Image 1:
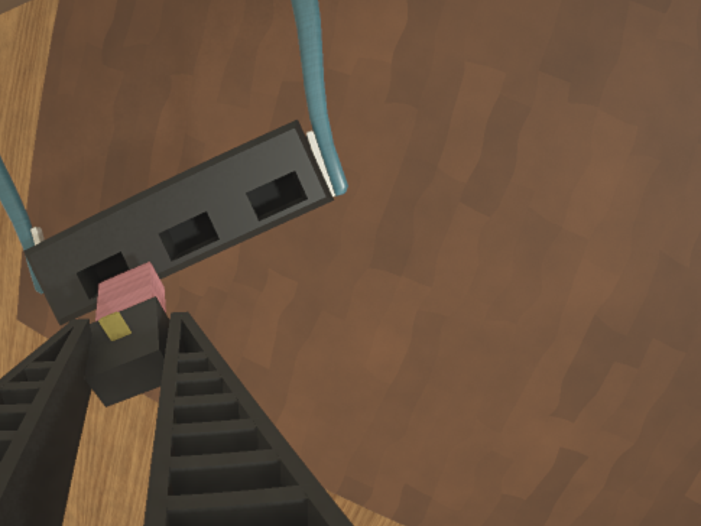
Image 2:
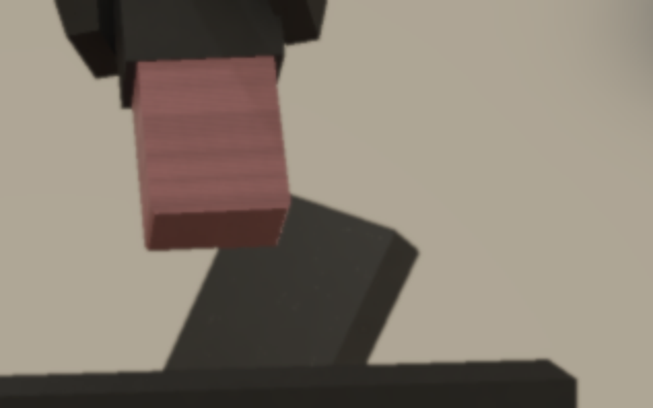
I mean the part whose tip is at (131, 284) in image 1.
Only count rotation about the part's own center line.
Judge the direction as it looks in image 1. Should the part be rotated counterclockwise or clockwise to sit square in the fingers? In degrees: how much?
clockwise, 19°
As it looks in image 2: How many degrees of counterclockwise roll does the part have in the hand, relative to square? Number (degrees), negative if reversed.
-19
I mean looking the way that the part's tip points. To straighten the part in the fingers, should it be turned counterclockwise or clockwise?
clockwise
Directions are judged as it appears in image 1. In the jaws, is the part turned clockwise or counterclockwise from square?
counterclockwise
